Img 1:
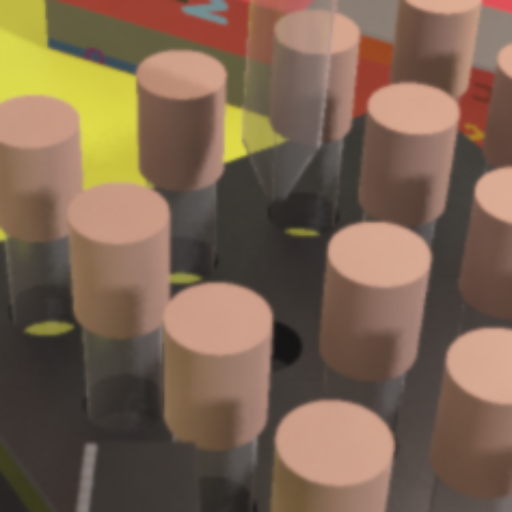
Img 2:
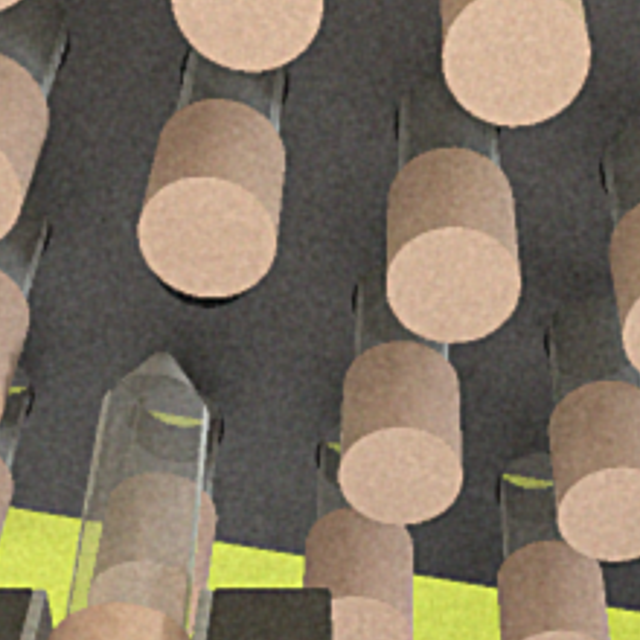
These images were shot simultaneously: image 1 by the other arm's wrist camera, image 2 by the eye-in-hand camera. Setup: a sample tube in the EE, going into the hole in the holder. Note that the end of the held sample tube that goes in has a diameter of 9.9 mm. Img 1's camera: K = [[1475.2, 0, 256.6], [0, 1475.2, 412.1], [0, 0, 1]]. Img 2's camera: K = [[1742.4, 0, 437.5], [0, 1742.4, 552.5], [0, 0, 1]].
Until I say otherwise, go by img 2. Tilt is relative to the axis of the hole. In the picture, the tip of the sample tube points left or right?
left

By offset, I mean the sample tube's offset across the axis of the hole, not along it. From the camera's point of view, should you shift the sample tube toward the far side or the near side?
The far side

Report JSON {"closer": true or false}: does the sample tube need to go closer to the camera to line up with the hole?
{"closer": false}

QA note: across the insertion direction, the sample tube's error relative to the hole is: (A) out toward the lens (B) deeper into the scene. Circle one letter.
A

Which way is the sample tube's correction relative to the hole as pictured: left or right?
Right
